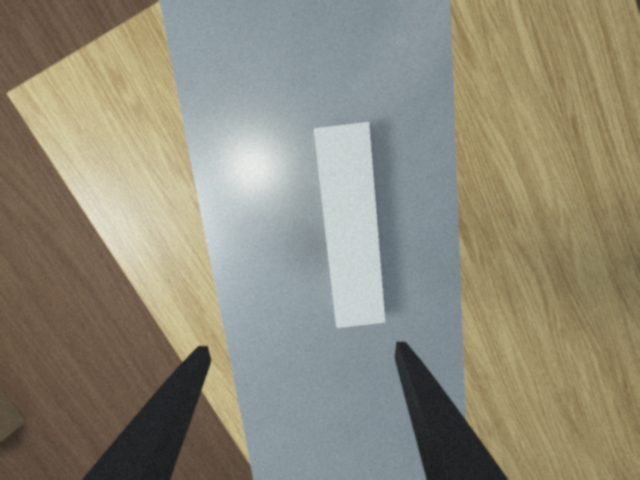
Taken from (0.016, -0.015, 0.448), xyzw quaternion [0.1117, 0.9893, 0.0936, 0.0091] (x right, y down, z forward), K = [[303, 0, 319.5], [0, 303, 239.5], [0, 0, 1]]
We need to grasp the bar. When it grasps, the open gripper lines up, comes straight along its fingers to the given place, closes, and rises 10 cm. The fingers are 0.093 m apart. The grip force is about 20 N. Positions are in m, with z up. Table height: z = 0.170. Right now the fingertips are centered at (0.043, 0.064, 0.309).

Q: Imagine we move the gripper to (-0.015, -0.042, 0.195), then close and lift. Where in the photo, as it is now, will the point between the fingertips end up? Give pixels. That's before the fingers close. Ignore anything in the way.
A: (349, 139)

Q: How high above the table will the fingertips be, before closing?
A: 0.025 m

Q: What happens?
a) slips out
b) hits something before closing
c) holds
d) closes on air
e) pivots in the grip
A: d
